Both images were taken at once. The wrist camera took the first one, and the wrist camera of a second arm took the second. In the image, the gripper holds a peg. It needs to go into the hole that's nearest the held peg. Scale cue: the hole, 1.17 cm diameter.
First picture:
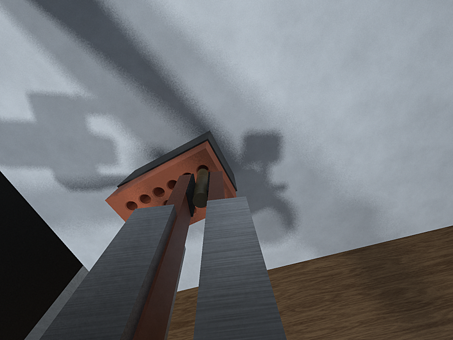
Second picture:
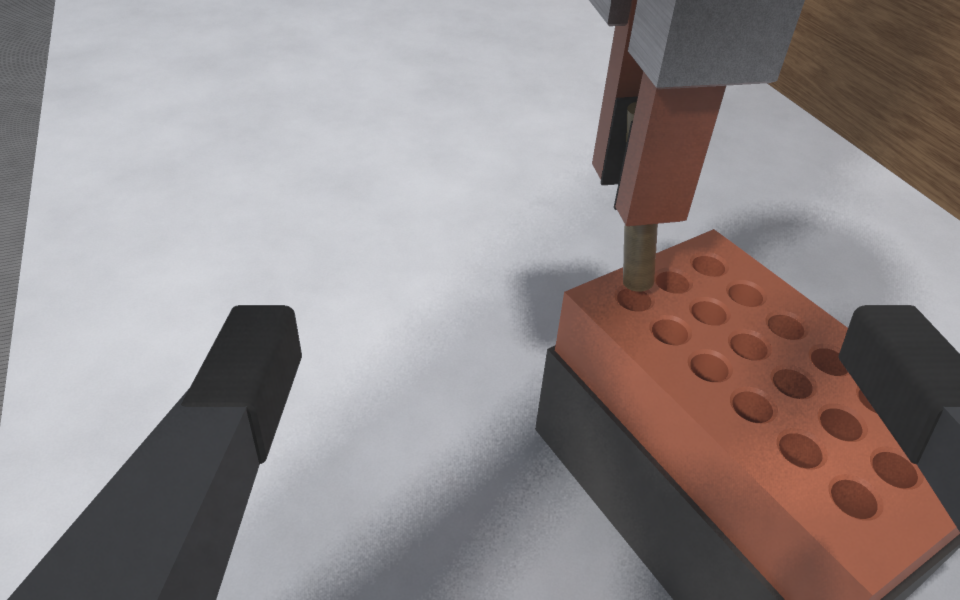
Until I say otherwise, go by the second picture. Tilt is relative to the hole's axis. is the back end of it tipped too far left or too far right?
left
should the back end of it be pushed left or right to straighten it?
right
